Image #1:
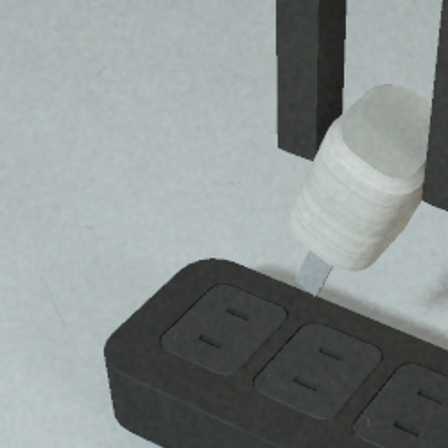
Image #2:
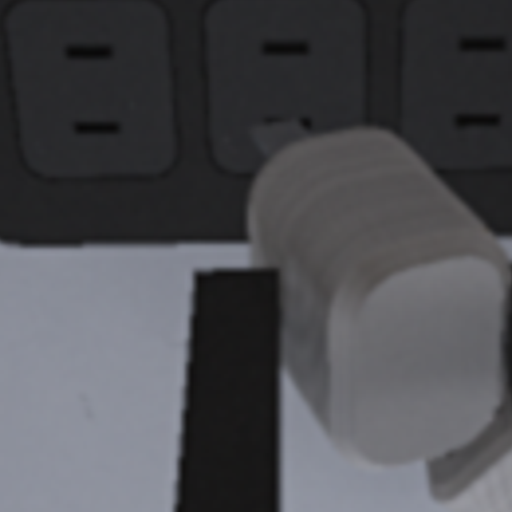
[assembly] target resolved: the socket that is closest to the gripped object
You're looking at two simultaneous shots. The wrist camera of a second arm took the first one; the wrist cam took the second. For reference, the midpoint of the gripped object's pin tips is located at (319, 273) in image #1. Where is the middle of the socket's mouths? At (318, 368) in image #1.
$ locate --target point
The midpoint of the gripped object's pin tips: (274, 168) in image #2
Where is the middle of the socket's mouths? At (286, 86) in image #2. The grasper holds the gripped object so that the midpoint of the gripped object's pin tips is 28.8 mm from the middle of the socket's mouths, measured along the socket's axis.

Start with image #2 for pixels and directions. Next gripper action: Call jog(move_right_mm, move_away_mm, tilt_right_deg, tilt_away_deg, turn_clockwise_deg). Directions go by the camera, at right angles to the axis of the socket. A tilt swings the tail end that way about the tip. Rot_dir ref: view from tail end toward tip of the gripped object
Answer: jog(1.8, 2.3, -21, 1, 0)
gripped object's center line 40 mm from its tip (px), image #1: (382, 157)
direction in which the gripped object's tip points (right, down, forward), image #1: [-0.33, 0.48, 0.81]
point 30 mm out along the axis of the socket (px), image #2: (287, 188)
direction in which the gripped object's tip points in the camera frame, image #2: [-0.38, -0.50, 0.78]
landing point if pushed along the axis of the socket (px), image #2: (274, 72)
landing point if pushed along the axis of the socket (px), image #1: (317, 360)
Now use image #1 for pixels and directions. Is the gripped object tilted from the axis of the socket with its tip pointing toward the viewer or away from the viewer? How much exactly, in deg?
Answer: away, 10.4°
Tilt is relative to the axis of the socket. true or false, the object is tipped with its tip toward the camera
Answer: false
